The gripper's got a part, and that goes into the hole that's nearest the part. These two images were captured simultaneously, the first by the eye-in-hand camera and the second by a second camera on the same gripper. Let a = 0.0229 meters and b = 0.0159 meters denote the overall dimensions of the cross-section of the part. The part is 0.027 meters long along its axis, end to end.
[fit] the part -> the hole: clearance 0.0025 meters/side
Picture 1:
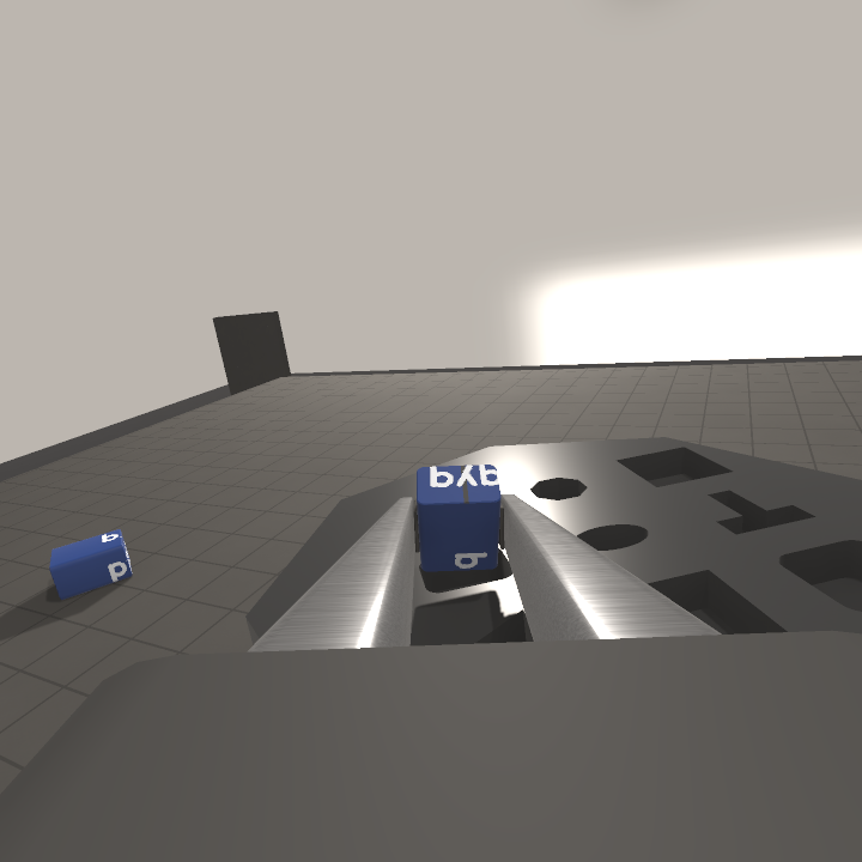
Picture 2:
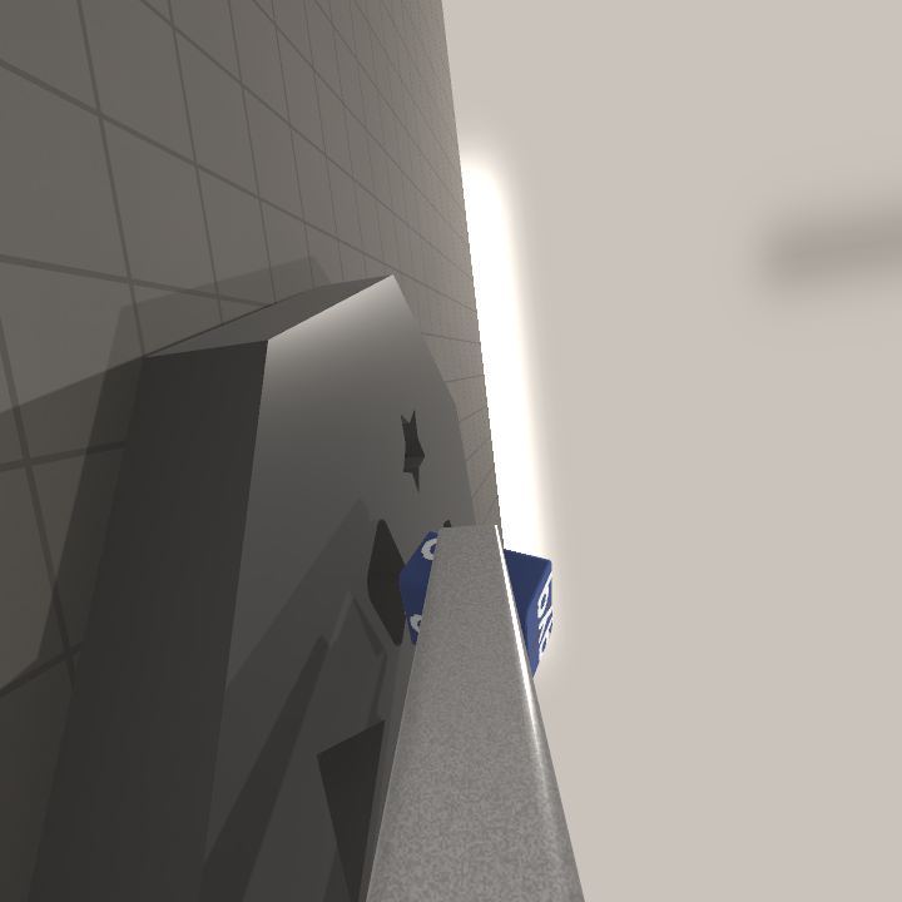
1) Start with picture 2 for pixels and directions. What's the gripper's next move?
Swing the part's tail end 17° toward the top of the picture and 9° further from the camera, pivoting on its leading end. Roll it 11° anticlockwise, as seen from its tail end. Move the part 3.2 mm further from the camera. Then guide it straight in.
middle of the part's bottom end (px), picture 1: (458, 550)
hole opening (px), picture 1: (465, 568)
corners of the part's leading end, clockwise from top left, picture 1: (420, 533), (492, 530), (498, 569), (420, 572)
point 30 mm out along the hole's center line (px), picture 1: (453, 480)
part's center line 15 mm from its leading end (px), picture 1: (457, 515)
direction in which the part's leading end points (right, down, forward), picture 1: [0.03, 0.81, 0.59]
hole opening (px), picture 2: (390, 583)
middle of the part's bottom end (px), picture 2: (421, 587)
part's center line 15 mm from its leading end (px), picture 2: (484, 606)
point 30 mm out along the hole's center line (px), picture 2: (521, 576)
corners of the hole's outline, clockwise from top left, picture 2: (380, 510), (411, 578), (400, 655), (364, 590)
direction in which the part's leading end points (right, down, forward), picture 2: [-0.90, -0.17, 0.40]
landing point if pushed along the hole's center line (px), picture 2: (386, 589)
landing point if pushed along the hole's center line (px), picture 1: (461, 574)
